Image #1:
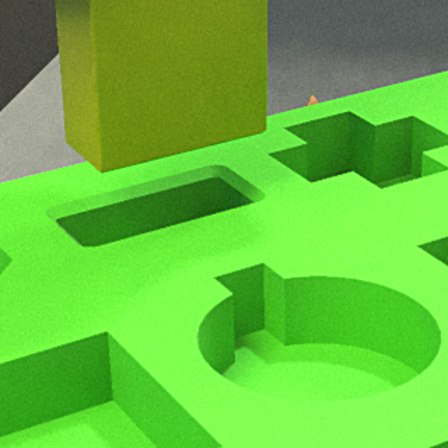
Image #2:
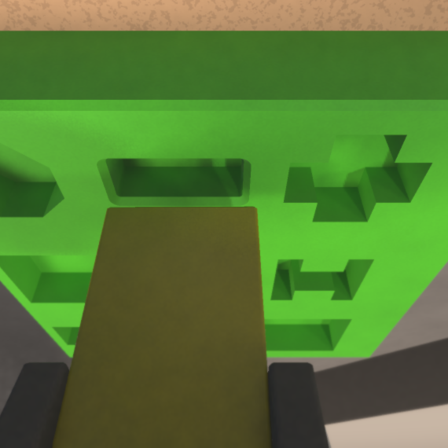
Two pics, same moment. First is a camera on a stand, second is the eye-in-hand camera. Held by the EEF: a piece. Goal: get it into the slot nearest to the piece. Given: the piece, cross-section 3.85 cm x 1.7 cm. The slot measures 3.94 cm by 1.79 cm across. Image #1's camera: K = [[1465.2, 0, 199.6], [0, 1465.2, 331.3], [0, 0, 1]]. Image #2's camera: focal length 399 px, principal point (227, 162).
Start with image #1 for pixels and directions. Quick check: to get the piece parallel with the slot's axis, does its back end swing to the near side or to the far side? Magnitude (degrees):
Far side, 2°
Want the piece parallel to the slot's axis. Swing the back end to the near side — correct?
No
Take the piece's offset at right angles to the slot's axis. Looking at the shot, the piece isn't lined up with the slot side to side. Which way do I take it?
Left
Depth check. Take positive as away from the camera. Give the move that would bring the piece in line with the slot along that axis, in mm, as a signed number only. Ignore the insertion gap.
-1.6
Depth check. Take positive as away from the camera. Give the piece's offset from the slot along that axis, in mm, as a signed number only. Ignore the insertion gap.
+1.6
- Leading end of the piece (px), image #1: (166, 138)
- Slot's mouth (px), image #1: (156, 203)
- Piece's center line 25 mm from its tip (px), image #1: (162, 22)
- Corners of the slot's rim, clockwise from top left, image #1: (52, 210), (217, 167), (258, 196), (88, 243)
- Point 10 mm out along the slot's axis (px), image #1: (153, 160)
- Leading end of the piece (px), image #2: (184, 222)
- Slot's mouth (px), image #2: (176, 183)
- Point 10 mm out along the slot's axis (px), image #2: (173, 211)
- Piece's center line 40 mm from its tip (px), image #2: (172, 389)
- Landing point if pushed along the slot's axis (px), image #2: (188, 183)
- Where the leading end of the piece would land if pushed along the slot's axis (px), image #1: (170, 199)
